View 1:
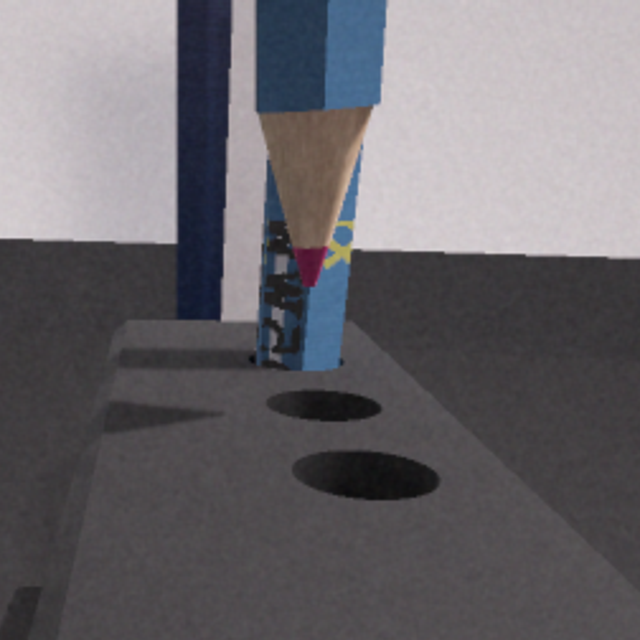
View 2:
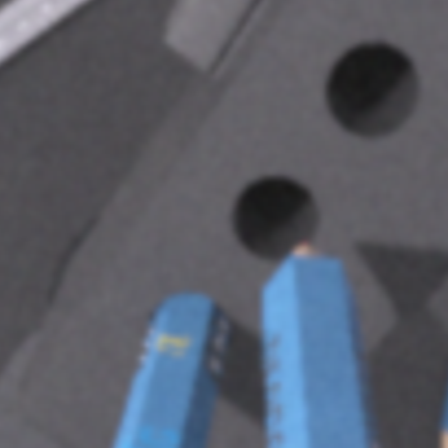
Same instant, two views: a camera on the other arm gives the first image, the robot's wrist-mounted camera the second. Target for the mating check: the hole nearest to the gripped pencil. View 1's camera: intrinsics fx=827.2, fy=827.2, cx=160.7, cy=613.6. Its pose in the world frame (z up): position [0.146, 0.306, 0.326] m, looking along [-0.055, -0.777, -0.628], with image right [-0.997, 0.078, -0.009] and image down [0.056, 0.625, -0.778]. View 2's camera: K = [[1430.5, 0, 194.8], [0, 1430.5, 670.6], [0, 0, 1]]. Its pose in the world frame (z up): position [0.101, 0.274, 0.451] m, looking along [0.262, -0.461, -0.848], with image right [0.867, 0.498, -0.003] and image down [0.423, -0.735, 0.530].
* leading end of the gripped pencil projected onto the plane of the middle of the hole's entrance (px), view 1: (298, 413)
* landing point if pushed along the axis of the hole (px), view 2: (309, 212)
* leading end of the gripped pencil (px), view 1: (309, 286)
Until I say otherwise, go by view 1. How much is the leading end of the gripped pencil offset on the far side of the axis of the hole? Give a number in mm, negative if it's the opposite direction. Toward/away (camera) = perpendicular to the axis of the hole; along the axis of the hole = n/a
-3
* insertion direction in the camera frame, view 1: [-0.01, 0.87, 0.49]
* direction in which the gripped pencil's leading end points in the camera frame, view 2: [0.02, -0.63, 0.78]
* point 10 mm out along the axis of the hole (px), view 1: (336, 274)
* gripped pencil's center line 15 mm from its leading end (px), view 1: (317, 37)
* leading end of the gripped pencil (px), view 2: (304, 248)
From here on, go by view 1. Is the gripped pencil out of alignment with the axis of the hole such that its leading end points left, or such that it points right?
right
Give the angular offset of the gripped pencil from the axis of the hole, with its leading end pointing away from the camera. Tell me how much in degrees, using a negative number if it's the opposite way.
4
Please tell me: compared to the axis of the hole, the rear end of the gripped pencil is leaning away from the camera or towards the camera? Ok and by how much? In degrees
towards, 4°
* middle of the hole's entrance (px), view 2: (275, 218)
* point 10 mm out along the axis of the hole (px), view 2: (268, 257)
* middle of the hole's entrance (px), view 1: (323, 404)
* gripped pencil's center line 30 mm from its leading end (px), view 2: (319, 390)
